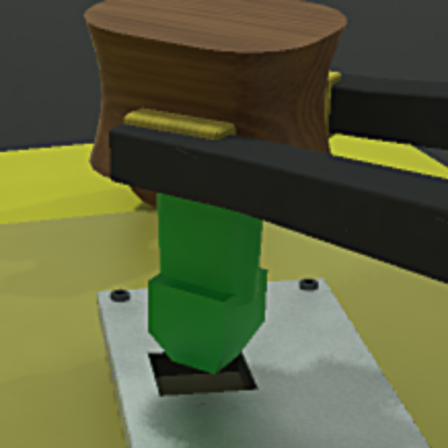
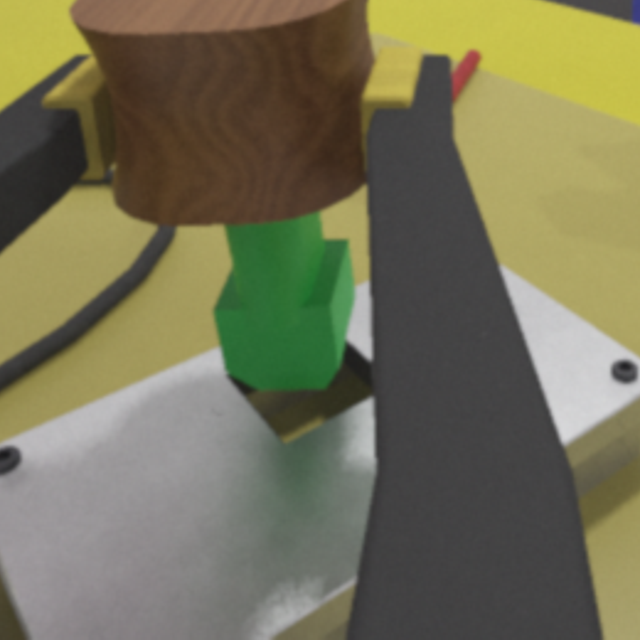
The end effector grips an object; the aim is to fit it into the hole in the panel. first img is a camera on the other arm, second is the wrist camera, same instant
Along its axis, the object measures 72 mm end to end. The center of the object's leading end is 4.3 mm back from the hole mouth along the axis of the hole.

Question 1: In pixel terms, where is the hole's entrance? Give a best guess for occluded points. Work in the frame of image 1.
(201, 370)

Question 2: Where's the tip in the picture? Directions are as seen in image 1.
(206, 357)

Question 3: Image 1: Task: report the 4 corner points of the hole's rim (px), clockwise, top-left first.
(149, 353), (238, 347), (256, 388), (161, 395)

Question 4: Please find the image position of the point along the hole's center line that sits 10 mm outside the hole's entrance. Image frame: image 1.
(201, 329)

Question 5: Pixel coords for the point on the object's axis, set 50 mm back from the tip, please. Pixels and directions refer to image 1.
(212, 133)

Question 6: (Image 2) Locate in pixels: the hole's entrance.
(310, 379)

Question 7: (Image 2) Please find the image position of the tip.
(299, 367)

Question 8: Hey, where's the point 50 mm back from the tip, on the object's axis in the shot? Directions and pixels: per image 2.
(257, 108)

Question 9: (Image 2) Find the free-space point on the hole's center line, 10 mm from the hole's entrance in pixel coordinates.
(305, 332)

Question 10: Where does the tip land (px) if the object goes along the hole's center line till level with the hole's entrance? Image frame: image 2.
(301, 387)

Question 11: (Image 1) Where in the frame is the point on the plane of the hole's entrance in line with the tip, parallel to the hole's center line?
(206, 374)

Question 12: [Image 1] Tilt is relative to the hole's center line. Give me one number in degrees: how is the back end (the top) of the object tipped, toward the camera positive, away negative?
+3°

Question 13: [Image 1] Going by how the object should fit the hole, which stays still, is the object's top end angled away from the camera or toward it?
The top end is angled 3 degrees toward the camera.

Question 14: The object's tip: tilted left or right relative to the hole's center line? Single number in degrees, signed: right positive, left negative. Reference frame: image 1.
-1

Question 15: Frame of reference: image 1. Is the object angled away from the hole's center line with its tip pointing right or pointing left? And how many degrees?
Left, 1°

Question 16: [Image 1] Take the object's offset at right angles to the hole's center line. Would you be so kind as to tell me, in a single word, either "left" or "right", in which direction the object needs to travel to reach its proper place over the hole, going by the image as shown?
left

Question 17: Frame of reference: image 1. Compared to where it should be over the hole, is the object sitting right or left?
right

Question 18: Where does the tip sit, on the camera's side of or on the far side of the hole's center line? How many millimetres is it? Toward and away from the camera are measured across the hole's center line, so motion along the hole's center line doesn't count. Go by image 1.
Camera's side, 2 mm

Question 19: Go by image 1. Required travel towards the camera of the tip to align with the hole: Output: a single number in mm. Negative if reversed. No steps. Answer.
-2
